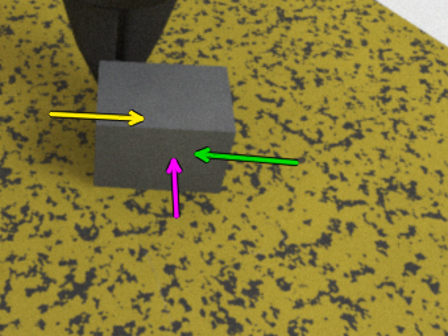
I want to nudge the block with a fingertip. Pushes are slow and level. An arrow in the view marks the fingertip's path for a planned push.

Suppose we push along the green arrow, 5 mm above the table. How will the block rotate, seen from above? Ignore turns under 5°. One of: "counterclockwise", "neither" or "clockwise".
neither
